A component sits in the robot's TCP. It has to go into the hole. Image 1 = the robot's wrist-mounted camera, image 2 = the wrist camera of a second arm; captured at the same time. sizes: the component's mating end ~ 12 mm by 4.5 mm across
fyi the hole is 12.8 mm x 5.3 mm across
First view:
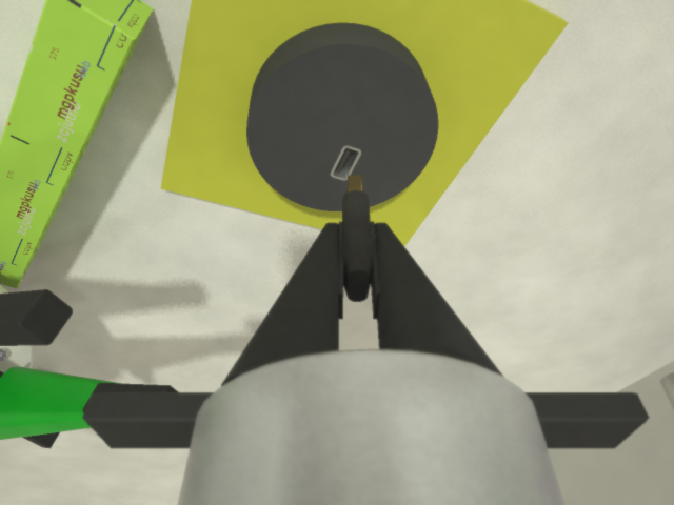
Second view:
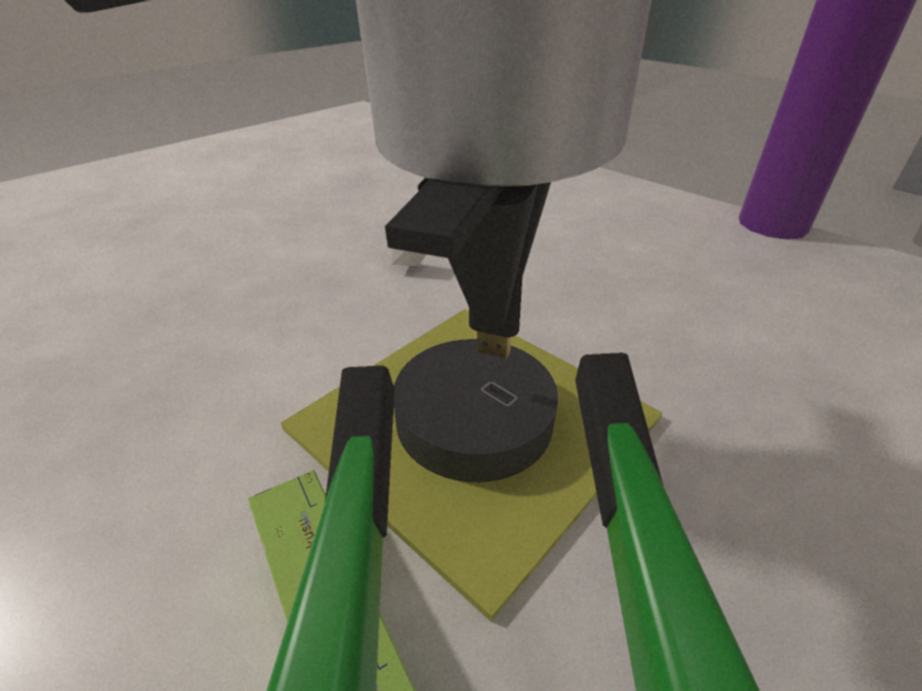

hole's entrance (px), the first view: [345, 163]
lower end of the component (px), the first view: [354, 189]
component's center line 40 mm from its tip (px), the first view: [357, 281]
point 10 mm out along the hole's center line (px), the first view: [347, 180]
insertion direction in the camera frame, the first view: [-0.06, -0.73, 0.68]
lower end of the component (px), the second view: [493, 352]
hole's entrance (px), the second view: [499, 393]
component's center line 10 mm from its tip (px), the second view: [493, 332]
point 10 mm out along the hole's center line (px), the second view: [500, 375]
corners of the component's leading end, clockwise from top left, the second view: [480, 345], [510, 351], [507, 359], [476, 352]
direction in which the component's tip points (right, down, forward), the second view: [0.03, 0.75, 0.66]
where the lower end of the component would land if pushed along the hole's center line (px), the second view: [491, 389]
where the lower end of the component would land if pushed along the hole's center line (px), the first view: [349, 154]
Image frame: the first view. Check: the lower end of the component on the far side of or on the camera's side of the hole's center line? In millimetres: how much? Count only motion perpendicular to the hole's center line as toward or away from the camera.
camera's side, 4 mm
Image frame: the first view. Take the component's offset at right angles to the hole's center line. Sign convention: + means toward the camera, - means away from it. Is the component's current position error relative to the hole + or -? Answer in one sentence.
The error is +.
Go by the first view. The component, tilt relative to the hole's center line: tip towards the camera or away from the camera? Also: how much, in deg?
away, 1°
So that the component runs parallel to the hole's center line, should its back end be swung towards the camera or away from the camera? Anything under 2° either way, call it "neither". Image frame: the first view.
neither
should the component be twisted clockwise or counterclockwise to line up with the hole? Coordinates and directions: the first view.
clockwise
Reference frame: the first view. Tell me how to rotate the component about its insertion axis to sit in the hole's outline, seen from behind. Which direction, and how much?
Clockwise, 22 degrees
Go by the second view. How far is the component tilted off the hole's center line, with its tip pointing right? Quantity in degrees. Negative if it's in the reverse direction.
+2
